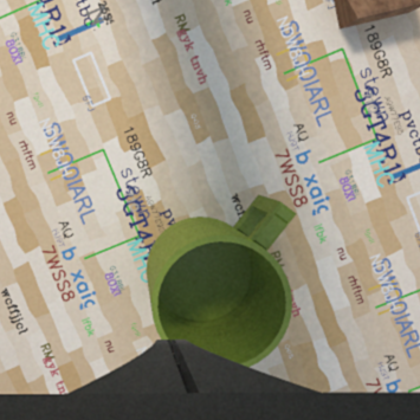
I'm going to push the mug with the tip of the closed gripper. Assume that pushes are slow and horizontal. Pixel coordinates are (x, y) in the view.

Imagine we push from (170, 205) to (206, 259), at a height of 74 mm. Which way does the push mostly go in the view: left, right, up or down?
down

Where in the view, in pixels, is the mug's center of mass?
(213, 275)

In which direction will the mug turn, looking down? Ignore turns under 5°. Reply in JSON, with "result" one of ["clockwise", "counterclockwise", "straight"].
{"result": "straight"}
